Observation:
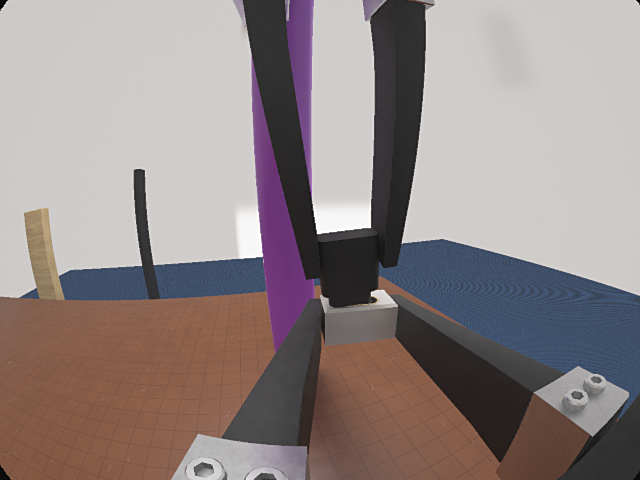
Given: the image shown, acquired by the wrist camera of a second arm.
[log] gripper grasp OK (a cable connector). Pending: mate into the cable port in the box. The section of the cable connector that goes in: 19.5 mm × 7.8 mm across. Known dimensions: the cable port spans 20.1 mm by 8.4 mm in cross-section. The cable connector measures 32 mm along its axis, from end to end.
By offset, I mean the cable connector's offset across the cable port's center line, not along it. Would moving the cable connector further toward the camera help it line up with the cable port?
No
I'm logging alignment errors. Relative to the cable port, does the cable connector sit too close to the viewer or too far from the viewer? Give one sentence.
It sits too close to the viewer.
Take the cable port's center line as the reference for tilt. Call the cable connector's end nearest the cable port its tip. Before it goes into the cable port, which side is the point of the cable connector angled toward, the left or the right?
It's angled toward the right.
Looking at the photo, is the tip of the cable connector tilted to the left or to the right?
To the right.
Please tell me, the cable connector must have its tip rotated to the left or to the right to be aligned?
To the left.
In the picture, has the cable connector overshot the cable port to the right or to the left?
It has overshot to the left.
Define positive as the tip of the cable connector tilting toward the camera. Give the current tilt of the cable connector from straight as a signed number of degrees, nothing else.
-10
